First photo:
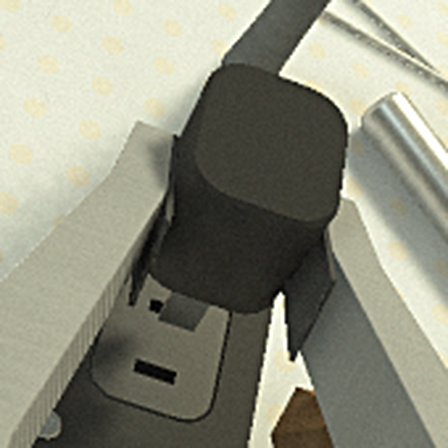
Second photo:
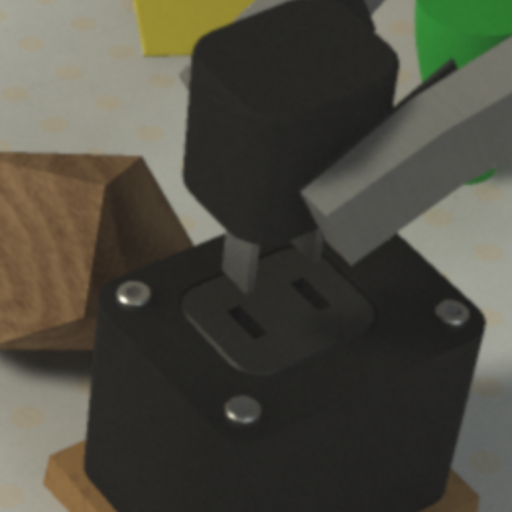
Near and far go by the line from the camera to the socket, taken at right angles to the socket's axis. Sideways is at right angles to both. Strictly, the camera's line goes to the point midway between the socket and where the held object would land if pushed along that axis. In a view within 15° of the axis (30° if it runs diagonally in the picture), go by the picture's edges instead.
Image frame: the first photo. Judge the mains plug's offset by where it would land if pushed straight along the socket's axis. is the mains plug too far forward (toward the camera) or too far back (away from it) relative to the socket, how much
too far back, 3.3 mm
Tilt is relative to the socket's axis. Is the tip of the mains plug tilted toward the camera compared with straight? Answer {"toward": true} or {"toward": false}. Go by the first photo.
{"toward": true}
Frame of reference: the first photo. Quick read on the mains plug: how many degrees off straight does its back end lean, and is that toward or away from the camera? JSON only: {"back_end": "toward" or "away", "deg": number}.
{"back_end": "away", "deg": 2}
